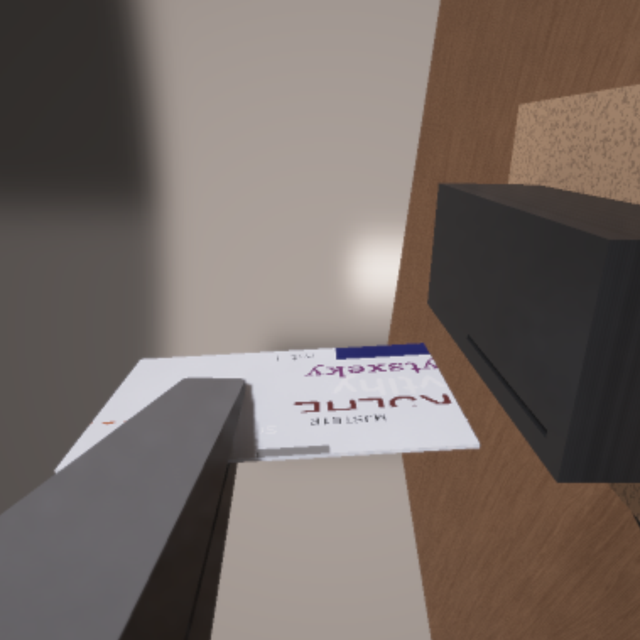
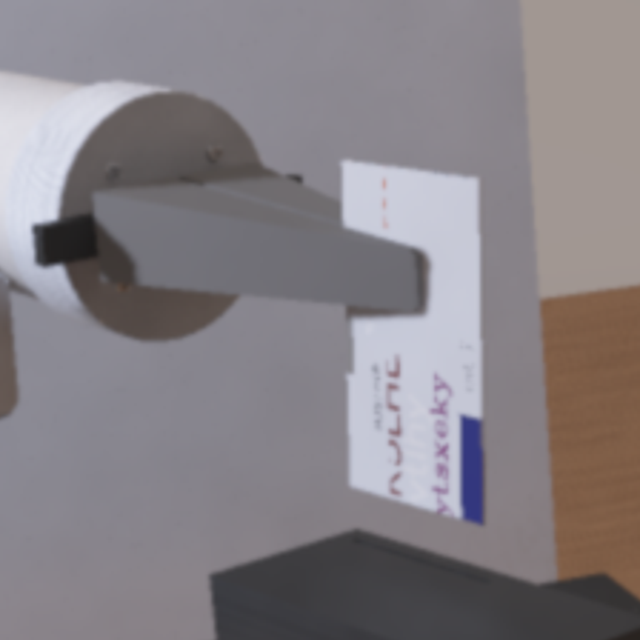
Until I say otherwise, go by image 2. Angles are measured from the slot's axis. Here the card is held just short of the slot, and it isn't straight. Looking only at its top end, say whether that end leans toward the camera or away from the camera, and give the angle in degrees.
Away from the camera, 2°
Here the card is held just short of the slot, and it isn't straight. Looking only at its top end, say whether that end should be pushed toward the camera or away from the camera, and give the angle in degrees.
Toward the camera, 2°
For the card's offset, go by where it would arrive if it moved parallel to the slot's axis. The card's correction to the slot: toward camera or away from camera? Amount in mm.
Toward camera, 2.5 mm.
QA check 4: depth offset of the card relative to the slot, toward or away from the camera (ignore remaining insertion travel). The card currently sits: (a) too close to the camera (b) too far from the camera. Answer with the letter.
b
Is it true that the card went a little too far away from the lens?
Yes
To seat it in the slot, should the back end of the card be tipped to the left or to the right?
left
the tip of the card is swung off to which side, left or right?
left
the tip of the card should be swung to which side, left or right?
right
